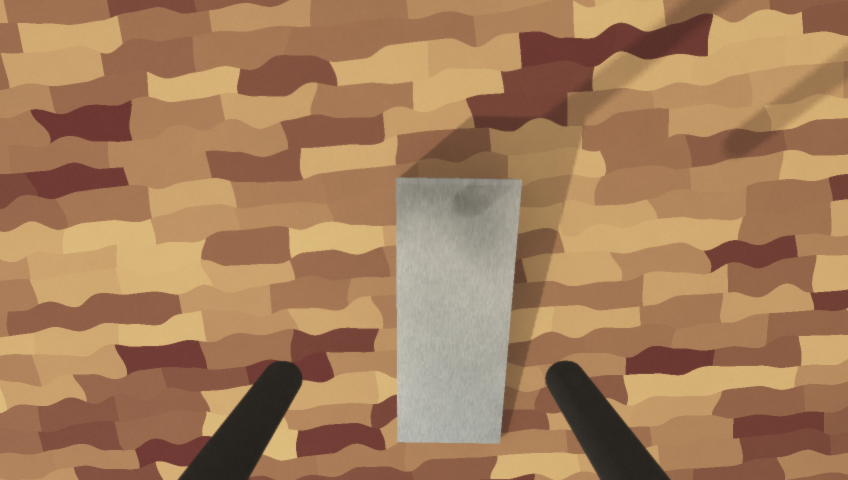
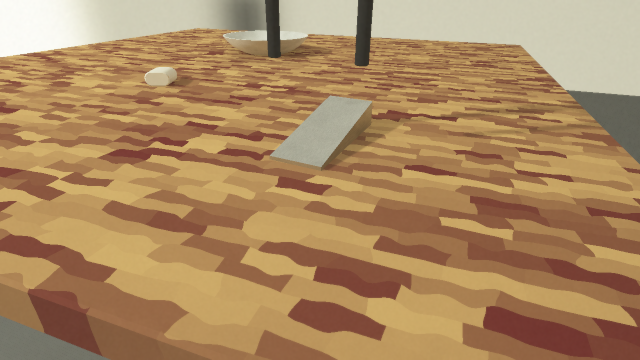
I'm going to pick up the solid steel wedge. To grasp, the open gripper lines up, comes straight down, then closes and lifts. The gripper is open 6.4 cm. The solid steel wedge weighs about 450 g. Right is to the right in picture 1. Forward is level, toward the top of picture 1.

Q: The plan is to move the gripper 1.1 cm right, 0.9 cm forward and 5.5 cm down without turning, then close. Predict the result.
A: It's held firmly, and lifts cleanly.
